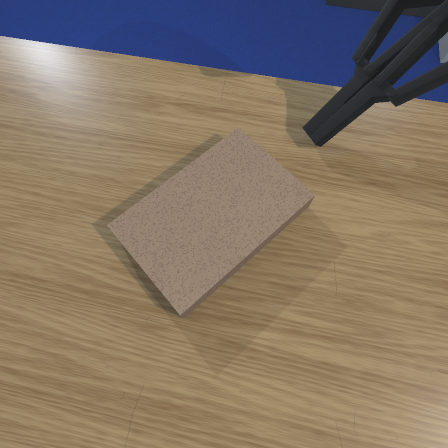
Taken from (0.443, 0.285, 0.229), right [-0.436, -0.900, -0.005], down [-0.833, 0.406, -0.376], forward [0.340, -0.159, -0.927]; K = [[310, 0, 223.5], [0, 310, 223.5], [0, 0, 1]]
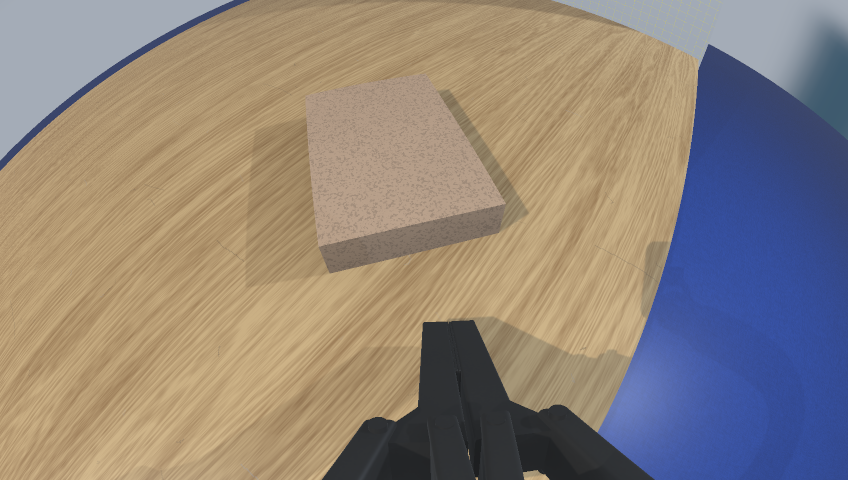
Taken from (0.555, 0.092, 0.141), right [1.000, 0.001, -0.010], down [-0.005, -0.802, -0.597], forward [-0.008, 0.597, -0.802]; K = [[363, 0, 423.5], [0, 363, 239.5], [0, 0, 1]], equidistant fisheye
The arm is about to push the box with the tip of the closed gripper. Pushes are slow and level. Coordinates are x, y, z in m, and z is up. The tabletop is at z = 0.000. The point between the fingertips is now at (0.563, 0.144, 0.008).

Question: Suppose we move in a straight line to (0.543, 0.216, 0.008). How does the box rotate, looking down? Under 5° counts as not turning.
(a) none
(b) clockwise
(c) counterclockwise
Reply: a

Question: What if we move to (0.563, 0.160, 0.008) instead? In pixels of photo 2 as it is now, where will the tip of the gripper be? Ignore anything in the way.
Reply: (447, 300)
